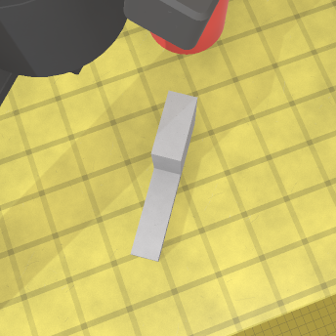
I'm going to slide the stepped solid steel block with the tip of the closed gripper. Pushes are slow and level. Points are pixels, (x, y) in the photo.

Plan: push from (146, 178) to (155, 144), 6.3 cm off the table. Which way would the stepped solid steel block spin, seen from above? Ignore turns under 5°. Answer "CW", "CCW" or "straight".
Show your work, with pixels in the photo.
In the photo, it goes mostly up.
The center of mass is at (170, 157). Projected to the push's height, it's at (169, 146).
The push's line passes left of the center of mass.
Pushing up, left of the center of mass, turns it clockwise.
Answer: CW
